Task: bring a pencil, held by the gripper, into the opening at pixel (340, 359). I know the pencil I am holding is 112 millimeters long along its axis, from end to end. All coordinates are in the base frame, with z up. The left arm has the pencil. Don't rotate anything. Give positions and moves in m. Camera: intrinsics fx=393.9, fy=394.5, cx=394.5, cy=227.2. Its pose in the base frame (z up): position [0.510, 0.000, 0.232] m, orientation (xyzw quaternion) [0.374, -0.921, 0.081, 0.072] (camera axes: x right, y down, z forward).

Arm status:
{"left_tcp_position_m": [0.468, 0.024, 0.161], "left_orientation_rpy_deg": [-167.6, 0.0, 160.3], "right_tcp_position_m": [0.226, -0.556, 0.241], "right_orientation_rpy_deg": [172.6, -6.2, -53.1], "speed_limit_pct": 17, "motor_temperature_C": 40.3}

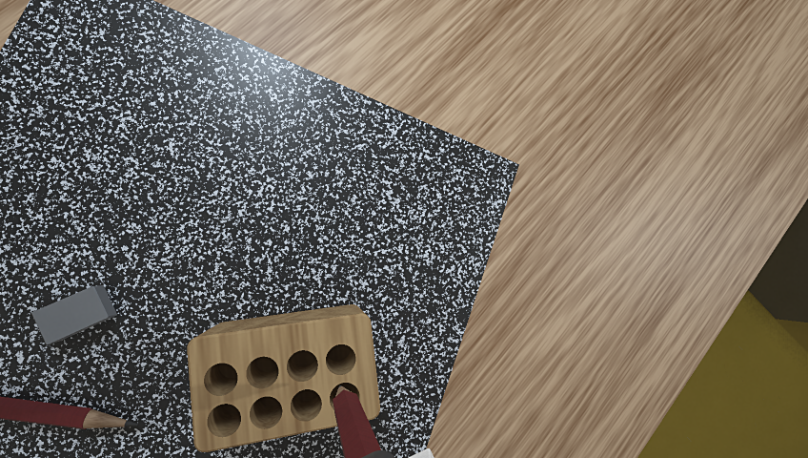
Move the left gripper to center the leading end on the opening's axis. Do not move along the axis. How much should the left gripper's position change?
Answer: [0.004, -0.006, 0.000]
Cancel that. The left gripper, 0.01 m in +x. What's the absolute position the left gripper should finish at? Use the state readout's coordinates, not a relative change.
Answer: [0.478, 0.024, 0.161]
